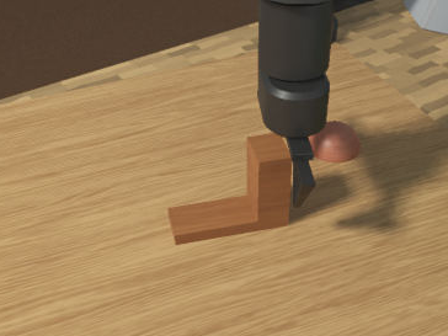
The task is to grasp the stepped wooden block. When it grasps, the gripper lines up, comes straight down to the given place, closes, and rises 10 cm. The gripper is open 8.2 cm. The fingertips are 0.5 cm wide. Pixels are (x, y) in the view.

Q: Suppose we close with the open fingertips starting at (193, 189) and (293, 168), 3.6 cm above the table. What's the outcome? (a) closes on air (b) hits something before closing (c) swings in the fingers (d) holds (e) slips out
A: d
